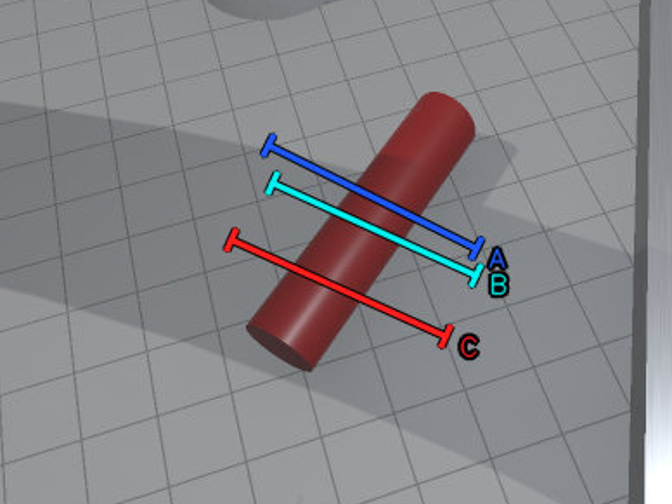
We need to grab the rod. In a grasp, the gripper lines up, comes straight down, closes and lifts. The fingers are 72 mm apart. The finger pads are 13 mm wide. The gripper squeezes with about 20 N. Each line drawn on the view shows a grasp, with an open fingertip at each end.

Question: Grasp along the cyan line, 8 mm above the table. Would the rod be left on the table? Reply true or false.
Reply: false
